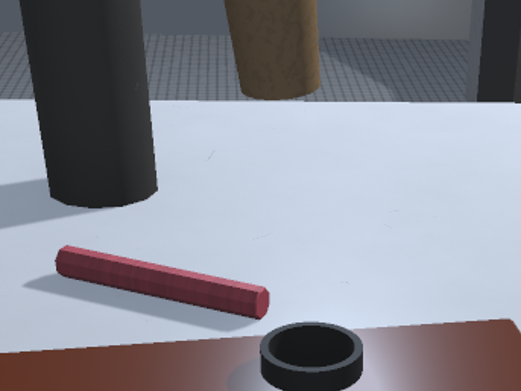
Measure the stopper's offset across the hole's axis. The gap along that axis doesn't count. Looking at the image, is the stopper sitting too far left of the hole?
Yes
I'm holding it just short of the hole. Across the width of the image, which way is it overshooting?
To the left.
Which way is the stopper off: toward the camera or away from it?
Away from the camera, 15 mm.
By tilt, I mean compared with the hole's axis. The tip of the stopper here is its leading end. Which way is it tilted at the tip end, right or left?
right
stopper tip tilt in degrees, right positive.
5
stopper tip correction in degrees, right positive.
-5
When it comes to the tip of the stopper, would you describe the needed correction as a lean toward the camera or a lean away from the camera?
Toward
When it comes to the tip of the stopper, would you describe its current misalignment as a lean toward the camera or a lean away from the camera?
Away
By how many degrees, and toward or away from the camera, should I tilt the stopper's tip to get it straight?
3 degrees, toward the camera.
